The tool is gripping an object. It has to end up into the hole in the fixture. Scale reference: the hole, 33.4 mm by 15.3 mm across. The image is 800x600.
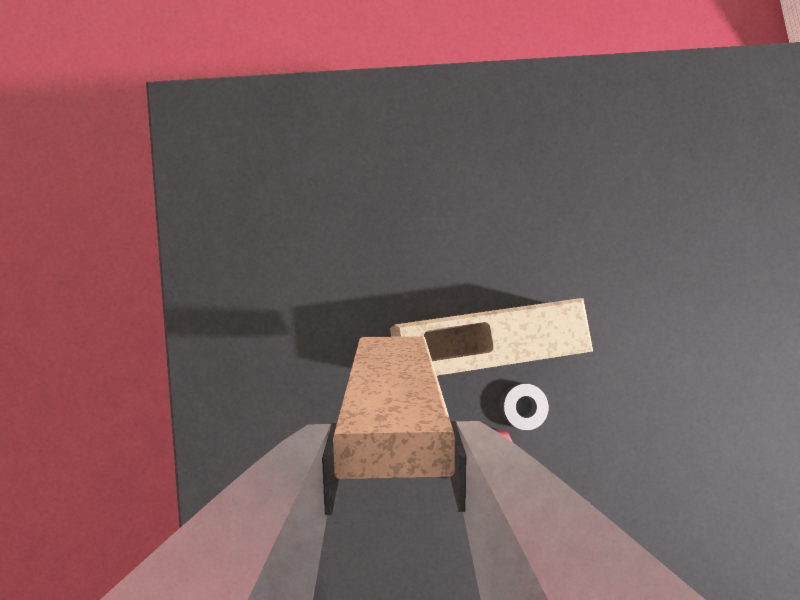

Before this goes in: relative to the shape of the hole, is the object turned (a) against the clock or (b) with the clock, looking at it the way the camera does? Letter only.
b

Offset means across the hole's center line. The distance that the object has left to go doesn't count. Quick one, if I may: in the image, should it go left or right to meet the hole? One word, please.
right

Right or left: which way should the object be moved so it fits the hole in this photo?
right

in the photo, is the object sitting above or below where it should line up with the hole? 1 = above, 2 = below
2

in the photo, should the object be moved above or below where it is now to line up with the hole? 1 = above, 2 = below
1

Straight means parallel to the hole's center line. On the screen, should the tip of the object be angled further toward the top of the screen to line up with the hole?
No

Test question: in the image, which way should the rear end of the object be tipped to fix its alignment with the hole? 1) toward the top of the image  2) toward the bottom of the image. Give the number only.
1

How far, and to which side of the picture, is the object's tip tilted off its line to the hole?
4° to the right

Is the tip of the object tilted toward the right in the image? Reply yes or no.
yes

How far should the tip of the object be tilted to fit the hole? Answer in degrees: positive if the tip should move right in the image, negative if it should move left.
-4°
